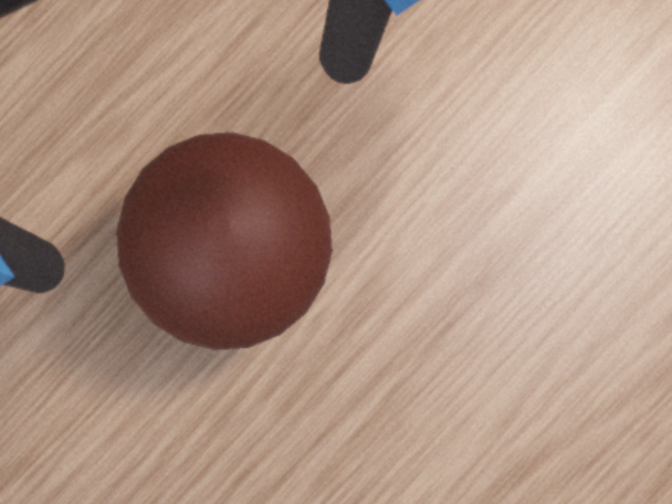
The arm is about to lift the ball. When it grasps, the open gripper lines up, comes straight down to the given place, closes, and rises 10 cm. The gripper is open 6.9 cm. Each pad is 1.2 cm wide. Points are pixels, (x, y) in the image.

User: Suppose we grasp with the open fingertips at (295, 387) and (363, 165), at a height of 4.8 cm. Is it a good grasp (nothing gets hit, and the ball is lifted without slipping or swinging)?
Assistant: No.
